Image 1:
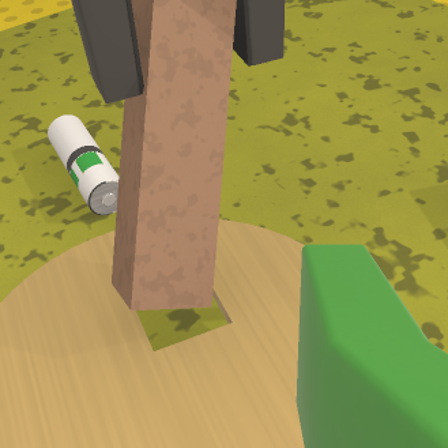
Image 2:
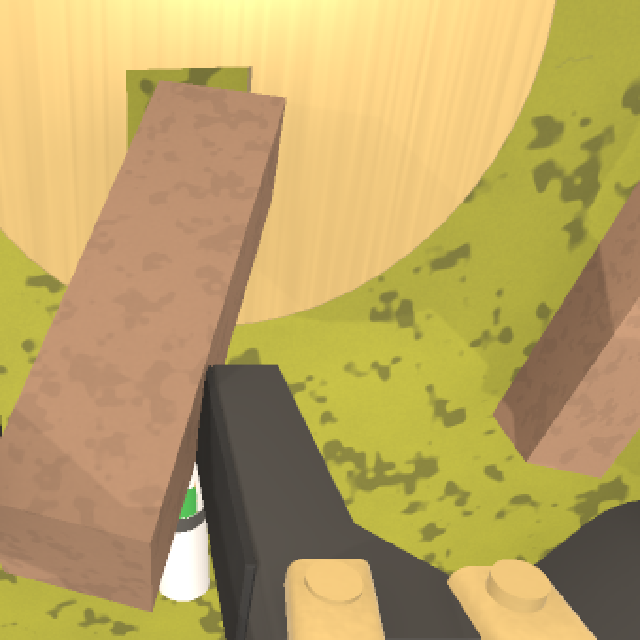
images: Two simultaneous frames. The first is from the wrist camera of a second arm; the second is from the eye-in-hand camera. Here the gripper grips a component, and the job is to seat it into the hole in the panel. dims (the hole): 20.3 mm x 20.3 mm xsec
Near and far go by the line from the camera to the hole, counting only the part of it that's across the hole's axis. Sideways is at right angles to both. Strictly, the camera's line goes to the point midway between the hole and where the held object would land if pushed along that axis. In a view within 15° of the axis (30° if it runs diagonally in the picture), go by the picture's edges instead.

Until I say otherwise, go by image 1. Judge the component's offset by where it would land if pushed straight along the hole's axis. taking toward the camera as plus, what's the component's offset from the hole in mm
+1 mm

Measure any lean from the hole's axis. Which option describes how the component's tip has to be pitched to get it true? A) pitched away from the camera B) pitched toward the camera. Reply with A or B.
A

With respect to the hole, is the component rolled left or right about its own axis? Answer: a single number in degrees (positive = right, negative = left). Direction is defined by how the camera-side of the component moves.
-1

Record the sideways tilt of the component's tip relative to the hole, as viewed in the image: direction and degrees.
Left, 13°

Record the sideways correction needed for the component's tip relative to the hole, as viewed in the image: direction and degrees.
Right, 13°
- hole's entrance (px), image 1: [179, 308]
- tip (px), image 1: [159, 294]
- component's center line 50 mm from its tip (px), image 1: [175, 91]
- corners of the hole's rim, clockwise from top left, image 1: [129, 294], [202, 269], [232, 322], [153, 351]
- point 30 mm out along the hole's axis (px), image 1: [165, 215]
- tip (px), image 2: [218, 143]
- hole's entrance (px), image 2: [187, 133]
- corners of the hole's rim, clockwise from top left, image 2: [126, 70], [252, 66], [243, 191], [127, 194]
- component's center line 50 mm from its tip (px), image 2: [131, 384]
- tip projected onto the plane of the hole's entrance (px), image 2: [213, 132]
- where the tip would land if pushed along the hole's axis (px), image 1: [163, 314]

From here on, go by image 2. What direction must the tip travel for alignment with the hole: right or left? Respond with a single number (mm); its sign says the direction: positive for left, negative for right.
4

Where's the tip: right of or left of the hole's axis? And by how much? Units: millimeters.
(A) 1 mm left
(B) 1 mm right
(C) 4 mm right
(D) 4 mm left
C
